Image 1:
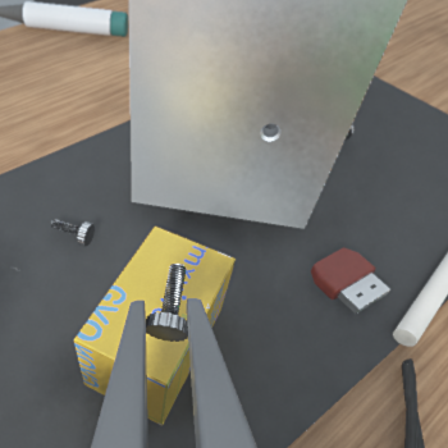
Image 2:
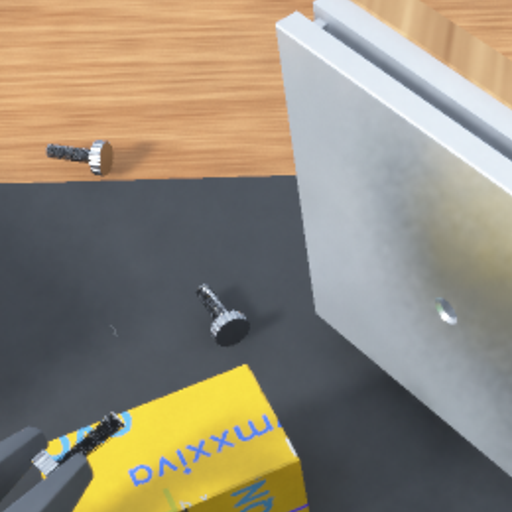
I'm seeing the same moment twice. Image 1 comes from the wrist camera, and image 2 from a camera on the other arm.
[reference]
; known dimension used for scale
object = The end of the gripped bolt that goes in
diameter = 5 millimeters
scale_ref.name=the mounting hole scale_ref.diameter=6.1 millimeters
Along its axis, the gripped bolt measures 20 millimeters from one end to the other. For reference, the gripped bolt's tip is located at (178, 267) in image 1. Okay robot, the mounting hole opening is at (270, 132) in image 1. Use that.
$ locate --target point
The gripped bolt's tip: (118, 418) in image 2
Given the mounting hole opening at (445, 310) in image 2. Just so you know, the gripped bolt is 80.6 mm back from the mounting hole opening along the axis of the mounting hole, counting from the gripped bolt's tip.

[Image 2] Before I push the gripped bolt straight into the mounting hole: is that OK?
Not yet. Tilt the gripped bolt's tail end 5.4 degrees up in the image and 7.6 degrees closer to the camera, pivoting on its tip. Move the gripped bolt 24.7 mm down in the image and 9.0 mm closer to the camera. Then slide it straight in.
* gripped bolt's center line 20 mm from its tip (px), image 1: (166, 331)
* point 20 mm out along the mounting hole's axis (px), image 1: (268, 164)
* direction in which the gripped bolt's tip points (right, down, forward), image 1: [0.19, -0.88, 0.45]
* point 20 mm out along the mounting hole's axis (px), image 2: (387, 353)
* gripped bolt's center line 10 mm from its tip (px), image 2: (84, 447)
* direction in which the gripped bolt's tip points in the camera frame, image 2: [0.69, -0.66, 0.30]
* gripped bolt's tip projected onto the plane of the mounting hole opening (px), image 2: (376, 240)
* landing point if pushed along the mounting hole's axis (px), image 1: (209, 110)
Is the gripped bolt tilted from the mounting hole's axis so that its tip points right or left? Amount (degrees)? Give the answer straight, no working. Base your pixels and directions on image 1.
right, 0.5 degrees
